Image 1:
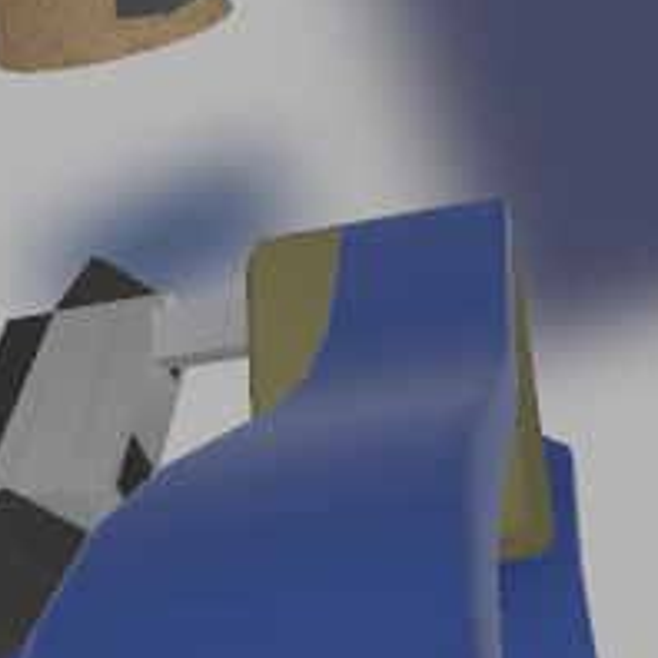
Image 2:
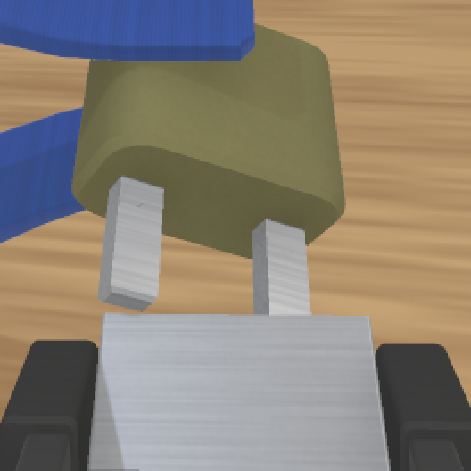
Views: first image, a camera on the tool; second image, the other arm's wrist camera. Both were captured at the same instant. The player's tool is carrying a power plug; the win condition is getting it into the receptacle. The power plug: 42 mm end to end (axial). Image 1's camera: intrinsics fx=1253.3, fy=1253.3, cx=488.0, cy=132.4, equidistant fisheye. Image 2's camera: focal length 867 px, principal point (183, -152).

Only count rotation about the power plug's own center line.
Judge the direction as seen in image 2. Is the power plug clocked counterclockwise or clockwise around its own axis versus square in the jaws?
Clockwise
